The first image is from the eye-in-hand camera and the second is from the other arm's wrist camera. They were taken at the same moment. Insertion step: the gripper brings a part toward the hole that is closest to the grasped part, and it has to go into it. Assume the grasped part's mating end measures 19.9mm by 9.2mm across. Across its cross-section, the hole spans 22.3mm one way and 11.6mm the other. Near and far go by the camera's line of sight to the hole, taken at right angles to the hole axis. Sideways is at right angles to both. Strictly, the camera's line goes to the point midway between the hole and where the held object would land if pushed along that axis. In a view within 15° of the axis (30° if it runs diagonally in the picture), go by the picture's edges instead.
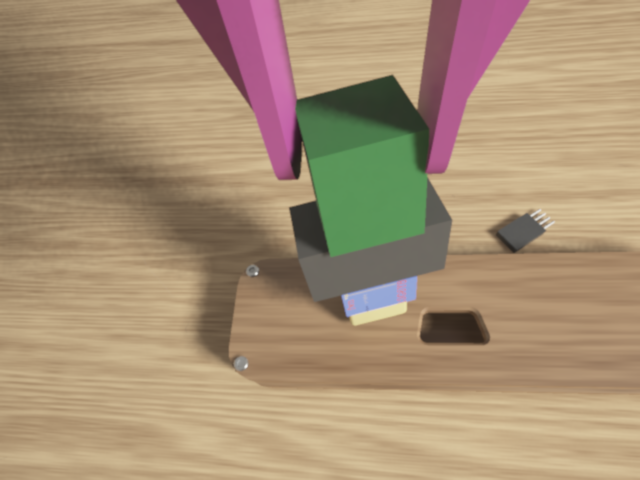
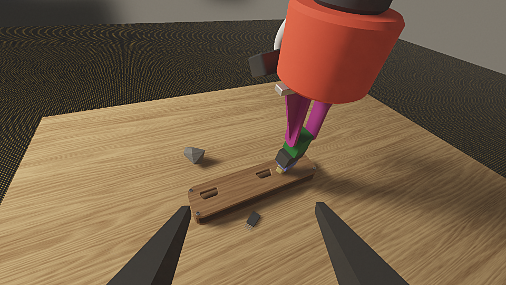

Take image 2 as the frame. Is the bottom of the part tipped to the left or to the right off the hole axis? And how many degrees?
9.5 degrees left
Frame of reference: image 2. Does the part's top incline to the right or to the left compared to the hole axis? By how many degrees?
9.5 degrees right
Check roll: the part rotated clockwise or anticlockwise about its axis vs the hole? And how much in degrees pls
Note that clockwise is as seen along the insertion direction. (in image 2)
13.9 degrees anticlockwise
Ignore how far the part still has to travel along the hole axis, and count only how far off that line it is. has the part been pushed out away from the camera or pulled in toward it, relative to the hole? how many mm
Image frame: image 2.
pushed out away from the camera, 11.9 mm
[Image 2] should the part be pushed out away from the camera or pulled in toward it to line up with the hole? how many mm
pulled in toward the camera, 11.9 mm
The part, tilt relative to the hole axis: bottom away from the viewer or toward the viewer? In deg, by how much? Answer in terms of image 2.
6.0 degrees away
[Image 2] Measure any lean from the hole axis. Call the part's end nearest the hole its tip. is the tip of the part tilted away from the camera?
yes
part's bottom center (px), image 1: (375, 308)
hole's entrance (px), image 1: (451, 325)
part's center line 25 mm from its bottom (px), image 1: (371, 269)
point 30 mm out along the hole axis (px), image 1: (474, 297)
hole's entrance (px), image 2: (264, 173)
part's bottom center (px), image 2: (282, 169)
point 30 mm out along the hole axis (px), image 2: (266, 159)
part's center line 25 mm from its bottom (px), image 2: (287, 160)
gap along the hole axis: 2.5 mm
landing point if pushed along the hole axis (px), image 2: (282, 170)
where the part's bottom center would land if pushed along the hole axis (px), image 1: (375, 310)
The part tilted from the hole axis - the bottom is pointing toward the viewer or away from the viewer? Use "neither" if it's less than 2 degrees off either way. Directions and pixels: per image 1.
toward
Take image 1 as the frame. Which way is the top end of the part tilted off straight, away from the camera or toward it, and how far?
Away from the camera, 8.0 degrees
